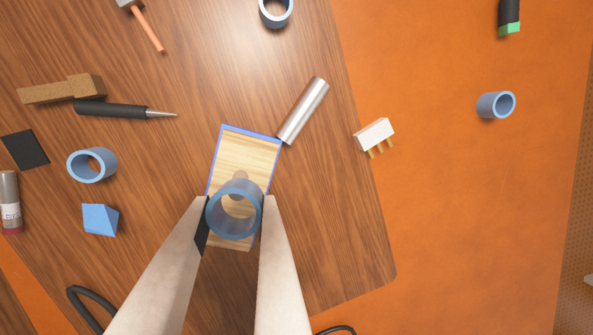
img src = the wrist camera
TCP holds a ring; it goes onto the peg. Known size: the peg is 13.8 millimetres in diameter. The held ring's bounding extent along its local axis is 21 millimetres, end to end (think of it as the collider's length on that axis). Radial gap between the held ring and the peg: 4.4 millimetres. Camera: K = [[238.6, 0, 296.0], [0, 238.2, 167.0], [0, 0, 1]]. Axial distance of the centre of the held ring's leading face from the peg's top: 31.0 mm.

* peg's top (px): (237, 193)
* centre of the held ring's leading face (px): (240, 200)
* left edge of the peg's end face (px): (230, 192)
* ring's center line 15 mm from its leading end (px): (235, 210)
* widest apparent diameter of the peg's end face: 14 px
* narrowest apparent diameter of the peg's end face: 13 px
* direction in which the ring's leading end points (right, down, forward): [-0.06, -0.20, 0.98]
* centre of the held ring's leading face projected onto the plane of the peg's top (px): (242, 185)

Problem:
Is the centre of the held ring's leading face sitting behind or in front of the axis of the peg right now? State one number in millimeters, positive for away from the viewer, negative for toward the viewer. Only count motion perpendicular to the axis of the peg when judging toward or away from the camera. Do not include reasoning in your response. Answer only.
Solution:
-6.3

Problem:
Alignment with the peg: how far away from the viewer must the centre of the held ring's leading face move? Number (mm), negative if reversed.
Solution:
6.3

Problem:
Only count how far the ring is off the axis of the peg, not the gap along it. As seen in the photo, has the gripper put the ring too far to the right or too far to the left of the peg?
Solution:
It has put it too far to the right.

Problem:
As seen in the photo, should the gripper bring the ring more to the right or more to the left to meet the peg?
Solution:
It should bring it more to the left.

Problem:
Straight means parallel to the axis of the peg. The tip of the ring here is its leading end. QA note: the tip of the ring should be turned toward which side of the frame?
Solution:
Left

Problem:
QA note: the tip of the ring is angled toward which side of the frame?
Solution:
Right
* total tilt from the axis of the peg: 6°
